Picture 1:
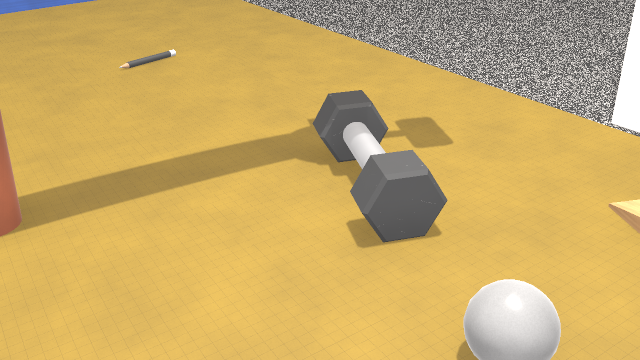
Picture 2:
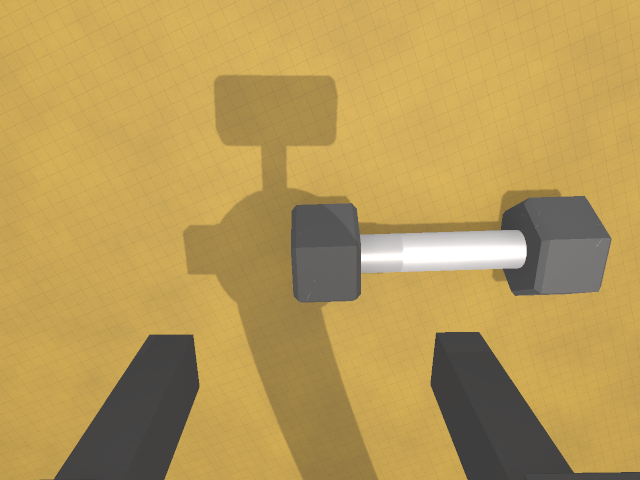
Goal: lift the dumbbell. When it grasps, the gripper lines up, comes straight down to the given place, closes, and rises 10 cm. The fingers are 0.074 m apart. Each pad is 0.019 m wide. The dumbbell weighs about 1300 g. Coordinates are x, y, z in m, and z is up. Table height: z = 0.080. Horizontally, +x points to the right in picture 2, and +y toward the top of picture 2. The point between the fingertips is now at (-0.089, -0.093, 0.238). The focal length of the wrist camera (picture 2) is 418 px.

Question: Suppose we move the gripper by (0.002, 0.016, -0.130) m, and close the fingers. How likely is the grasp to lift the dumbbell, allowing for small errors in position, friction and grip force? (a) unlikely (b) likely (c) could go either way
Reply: c
